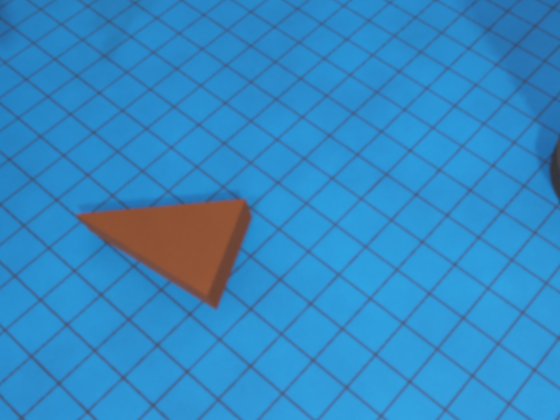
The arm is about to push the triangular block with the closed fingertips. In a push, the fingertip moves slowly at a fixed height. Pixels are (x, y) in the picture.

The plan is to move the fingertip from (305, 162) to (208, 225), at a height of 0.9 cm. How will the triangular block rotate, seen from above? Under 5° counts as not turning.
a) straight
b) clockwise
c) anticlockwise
b
